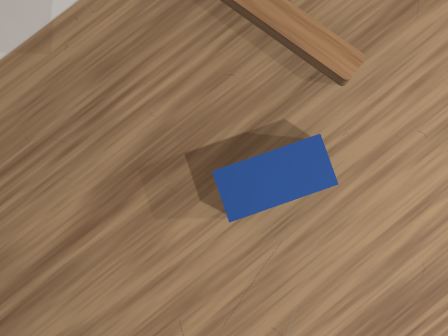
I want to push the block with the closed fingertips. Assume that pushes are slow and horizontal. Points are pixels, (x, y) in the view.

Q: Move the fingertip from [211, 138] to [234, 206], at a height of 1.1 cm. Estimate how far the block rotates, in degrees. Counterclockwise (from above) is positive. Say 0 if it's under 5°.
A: 43
